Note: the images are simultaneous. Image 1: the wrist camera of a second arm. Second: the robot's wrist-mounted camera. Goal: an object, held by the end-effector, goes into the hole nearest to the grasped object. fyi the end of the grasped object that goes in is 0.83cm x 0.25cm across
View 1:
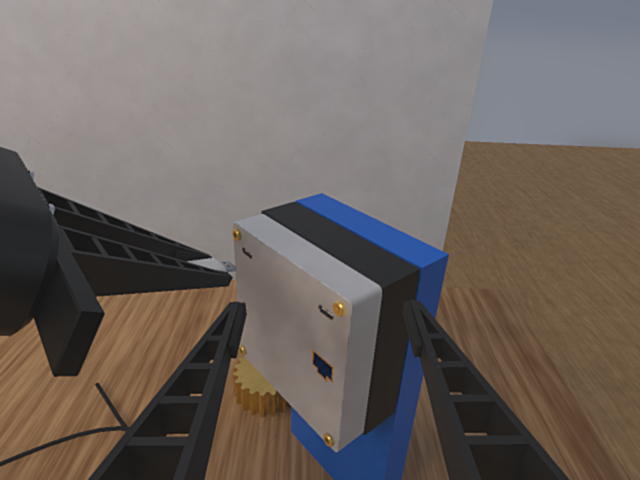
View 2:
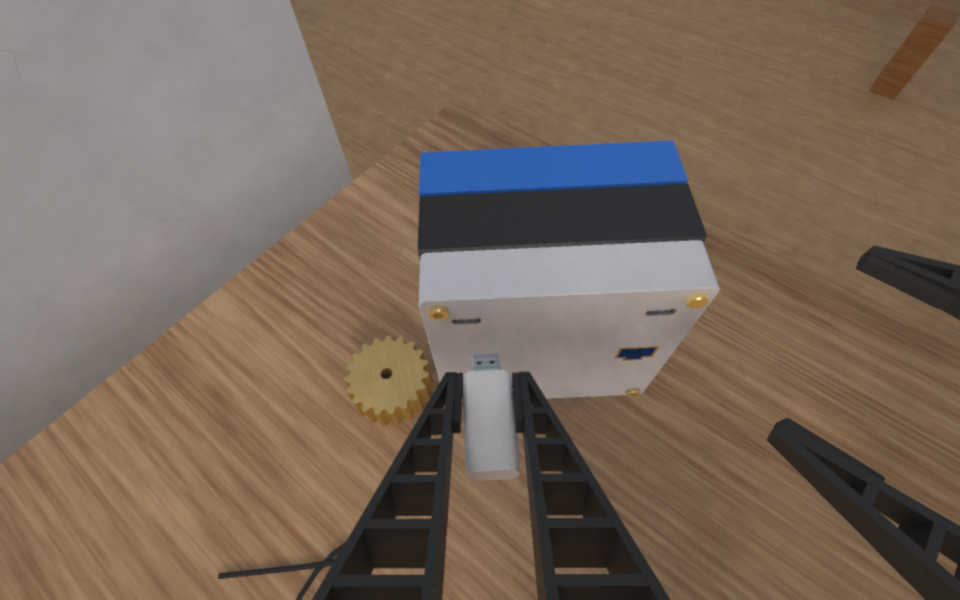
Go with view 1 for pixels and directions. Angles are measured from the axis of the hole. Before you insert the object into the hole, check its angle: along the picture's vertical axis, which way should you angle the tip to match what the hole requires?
Up
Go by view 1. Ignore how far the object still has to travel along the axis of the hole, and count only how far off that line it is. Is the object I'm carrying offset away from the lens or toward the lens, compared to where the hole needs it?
It's offset toward the lens.
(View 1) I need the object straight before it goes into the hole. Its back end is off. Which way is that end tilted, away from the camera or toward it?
Toward the camera.
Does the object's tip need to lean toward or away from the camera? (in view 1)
It needs to lean toward the camera.
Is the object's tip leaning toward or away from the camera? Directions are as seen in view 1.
It's leaning away from the camera.
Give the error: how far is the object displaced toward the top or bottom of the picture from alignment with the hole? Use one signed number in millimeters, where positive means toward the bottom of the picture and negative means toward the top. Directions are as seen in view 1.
+3.4 mm
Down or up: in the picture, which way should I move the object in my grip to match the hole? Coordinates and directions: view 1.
up
